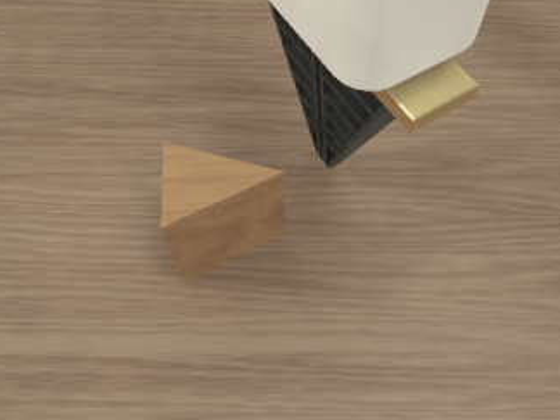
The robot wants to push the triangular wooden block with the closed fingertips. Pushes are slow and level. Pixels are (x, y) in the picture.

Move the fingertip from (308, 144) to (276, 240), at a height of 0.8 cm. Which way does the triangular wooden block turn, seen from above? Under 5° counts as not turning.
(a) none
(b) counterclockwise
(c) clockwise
c

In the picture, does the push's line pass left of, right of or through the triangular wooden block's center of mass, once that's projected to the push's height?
Right of it

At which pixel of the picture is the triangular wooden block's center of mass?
(210, 211)
